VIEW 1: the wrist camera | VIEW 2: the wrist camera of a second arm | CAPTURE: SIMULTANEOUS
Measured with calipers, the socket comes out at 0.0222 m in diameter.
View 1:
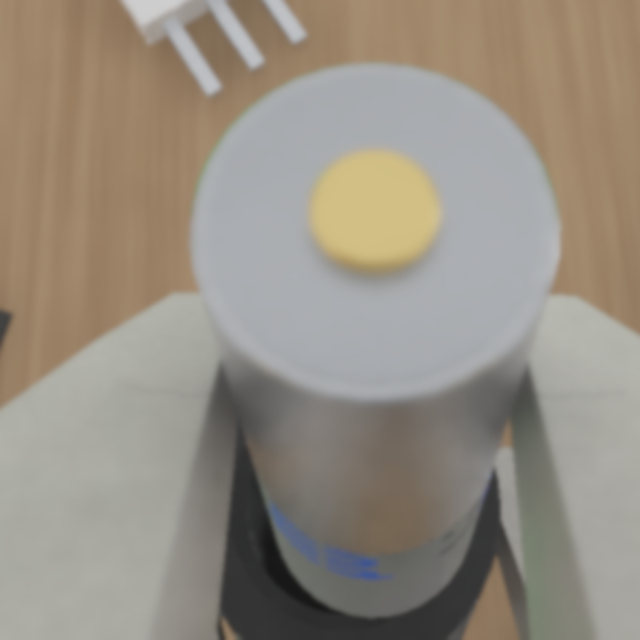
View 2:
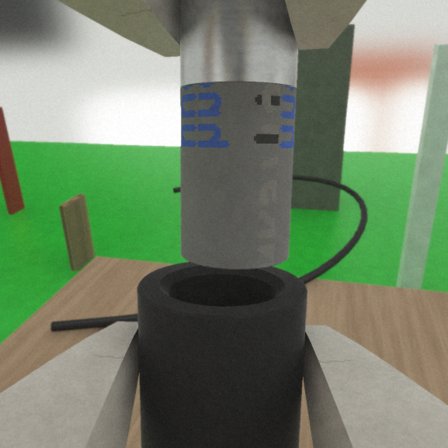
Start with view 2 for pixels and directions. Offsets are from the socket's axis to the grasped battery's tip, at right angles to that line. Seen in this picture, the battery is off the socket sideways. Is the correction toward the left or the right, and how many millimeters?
Toward the left, 2.4 mm
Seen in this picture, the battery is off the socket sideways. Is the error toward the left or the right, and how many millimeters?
Toward the right, 2.4 mm
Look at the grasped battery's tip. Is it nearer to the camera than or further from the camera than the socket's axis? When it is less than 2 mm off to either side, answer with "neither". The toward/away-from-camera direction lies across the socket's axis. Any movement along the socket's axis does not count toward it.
nearer
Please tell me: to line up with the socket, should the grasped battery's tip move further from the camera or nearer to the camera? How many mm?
further, 2.9 mm
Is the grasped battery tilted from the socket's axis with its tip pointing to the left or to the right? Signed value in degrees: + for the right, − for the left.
0
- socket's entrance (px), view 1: (345, 500)
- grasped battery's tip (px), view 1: (373, 506)
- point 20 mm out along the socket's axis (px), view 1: (341, 450)
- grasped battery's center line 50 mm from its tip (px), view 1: (374, 338)
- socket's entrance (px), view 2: (222, 282)
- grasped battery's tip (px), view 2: (234, 254)
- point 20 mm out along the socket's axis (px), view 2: (223, 185)
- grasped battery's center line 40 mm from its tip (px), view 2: (238, 38)
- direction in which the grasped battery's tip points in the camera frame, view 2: [-0.01, 0.98, 0.19]
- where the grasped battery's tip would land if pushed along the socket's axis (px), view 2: (233, 287)
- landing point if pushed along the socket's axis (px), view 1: (373, 520)
